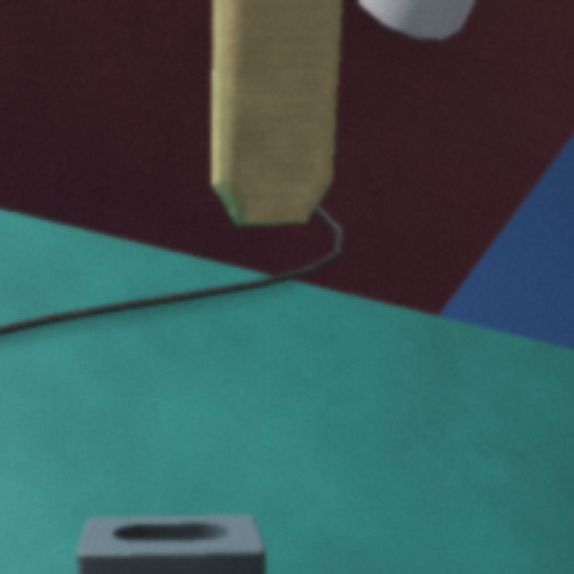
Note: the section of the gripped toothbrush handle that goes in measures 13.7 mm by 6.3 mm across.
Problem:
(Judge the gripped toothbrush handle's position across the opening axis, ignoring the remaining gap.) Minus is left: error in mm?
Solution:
12.0 mm

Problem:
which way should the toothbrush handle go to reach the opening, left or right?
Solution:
left

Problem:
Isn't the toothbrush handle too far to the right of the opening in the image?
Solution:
Yes

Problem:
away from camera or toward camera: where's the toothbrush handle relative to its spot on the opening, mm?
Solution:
away from camera, 5.7 mm

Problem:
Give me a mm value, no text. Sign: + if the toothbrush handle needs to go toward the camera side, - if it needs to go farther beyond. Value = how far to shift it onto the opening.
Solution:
5.7

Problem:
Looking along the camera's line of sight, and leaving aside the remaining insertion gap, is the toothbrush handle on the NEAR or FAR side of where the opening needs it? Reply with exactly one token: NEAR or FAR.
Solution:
FAR
